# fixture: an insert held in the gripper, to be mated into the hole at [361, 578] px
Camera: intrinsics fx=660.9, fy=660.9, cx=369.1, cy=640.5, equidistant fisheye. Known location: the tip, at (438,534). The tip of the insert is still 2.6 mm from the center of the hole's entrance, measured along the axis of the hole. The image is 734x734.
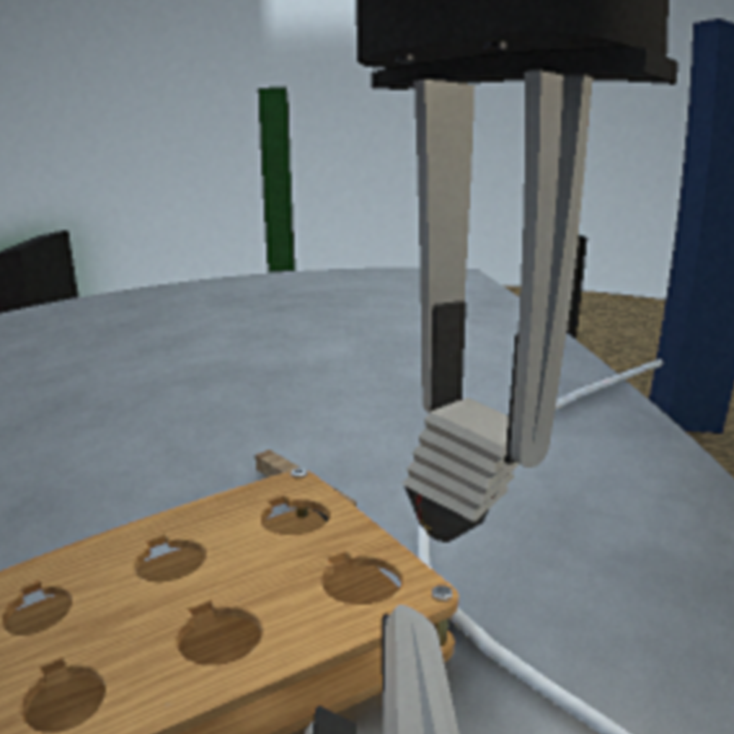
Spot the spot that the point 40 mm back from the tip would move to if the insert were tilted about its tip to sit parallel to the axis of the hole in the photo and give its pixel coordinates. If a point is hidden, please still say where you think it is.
(445,419)
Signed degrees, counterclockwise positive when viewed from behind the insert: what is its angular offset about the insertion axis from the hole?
+29
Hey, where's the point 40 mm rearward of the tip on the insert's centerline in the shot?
(483,422)
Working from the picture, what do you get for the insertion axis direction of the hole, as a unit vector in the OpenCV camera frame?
[0.01, 0.75, 0.67]
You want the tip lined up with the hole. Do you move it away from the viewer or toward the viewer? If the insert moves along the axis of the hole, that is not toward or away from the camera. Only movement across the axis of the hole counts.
Toward
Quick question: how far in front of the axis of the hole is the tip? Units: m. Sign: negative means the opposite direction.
-0.022
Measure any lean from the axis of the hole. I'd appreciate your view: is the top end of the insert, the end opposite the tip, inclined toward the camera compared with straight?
No
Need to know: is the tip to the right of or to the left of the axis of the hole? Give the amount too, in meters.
Right, 0.023 m
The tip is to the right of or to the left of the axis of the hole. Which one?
Right
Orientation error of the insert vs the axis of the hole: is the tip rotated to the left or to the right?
Left
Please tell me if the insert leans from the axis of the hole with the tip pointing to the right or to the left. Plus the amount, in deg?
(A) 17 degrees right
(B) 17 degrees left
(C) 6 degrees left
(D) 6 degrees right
B
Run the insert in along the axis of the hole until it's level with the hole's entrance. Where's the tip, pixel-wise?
(438,541)
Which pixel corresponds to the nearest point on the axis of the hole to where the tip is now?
(361,571)
